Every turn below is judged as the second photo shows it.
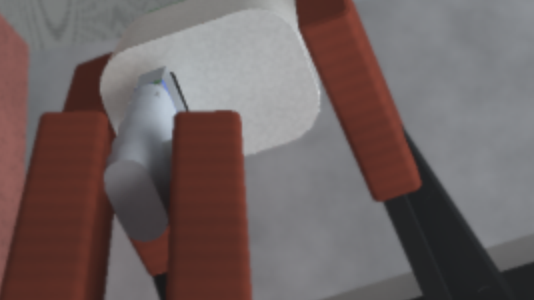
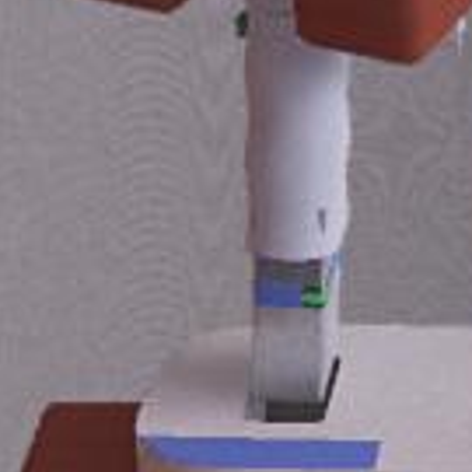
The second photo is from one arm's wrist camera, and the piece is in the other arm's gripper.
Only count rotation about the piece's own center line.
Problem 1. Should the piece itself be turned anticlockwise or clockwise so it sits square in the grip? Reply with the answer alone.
clockwise
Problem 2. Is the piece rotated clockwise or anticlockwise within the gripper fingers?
anticlockwise
